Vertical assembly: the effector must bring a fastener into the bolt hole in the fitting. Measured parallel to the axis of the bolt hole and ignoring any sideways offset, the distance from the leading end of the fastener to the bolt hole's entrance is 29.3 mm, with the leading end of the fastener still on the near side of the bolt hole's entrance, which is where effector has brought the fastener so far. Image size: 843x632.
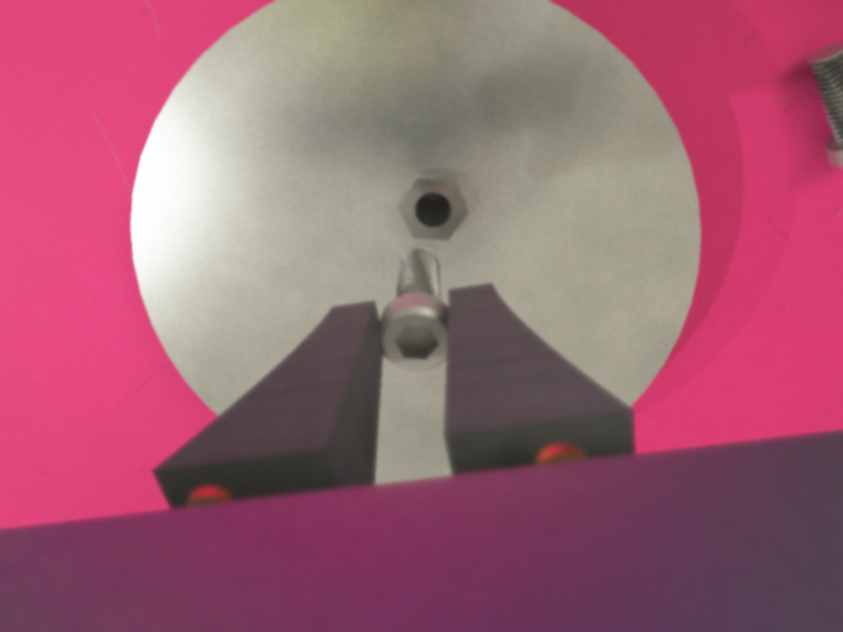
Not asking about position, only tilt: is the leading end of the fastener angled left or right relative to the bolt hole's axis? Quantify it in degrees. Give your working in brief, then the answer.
Leading end at (419, 264)
20 mm back along its center line: (417, 318)
If it were straight, that would be at (415, 312)
The difference has a component of 2.0 px right
At about 5.95 px/mm, that's 2.0 / 5.95 = 0.3 mm
Its back end leans asin(0.3 / 20) = 1° that way, so its leading end points left
Final answer: Left, 1°
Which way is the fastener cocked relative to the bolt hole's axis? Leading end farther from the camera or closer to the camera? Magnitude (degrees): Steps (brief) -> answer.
Leading end at (419, 264)
20 mm back along its center line: (417, 318)
If it were straight, that would be at (415, 312)
The difference has a component of 5.9 px farther from the camera
At about 5.24 px/mm, that's 5.9 / 5.24 = 1.1 mm
Its back end leans asin(1.1 / 20) = 3° that way, so its leading end points closer to the camera
Final answer: Closer, 3°
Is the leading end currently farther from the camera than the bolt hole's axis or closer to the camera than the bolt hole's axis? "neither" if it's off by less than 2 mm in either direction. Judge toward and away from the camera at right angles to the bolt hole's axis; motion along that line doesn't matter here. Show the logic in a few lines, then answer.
Leading end at (419, 264), bolt hole at (433, 210)
Gap along the axis ≈ 29.3 mm
Pushed straight in, it lands at (423, 213)
Its miss has a component of 3.6 px farther from the camera
Scale that way ≈ 4.12 px/mm
Offset = 3.6 / 4.12 = 0.9 mm
Final answer: neither
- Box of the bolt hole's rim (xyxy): [414, 192, 451, 227]
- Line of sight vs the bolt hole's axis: 19°
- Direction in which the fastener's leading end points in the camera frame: [0.01, -0.52, 0.85]
